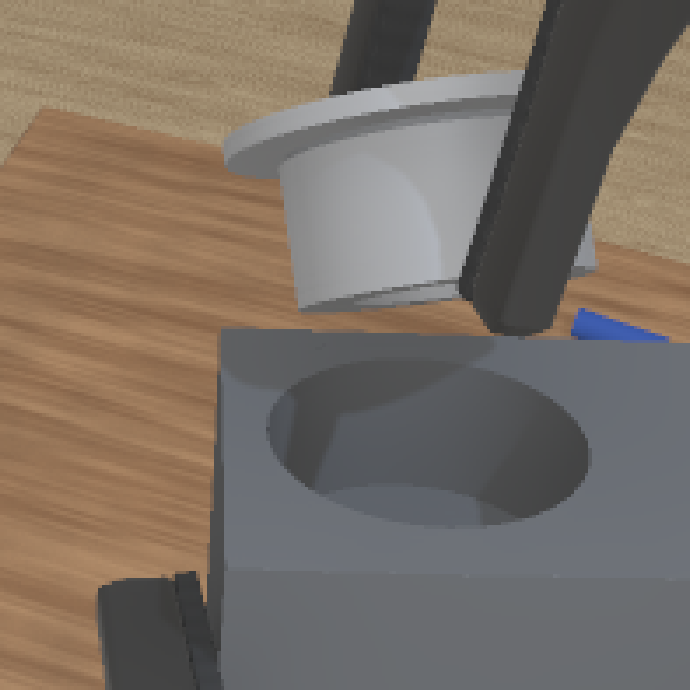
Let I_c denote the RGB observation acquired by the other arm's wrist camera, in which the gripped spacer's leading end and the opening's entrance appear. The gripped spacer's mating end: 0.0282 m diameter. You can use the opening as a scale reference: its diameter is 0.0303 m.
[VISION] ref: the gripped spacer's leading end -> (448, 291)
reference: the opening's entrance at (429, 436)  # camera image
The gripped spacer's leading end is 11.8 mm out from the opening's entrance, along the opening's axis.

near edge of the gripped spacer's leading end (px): (427, 282)
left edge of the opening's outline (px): (268, 416)
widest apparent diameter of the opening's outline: 324 px
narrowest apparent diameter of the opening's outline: 165 px
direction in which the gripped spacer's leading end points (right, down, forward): [0.12, 0.99, -0.06]
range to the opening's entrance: 16.1 cm
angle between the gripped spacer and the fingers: 37°
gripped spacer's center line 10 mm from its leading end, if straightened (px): (458, 191)
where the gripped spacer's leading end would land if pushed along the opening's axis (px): (435, 402)
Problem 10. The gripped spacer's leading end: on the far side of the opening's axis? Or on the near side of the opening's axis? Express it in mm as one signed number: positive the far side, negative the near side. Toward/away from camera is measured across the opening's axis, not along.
6.6
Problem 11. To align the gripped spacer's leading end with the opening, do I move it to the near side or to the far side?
near side
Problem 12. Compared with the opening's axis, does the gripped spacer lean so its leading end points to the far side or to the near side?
near side
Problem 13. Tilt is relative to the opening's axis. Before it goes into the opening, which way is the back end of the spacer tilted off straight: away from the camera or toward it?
The back end is tilted 30° away from the camera.
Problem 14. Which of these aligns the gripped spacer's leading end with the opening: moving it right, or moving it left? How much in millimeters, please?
0.2 mm left
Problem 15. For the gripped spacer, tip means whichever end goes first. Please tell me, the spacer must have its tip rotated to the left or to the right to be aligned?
To the left.
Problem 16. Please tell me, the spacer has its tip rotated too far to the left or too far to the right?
Too far to the right.
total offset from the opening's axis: 6.6 mm
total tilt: 32°
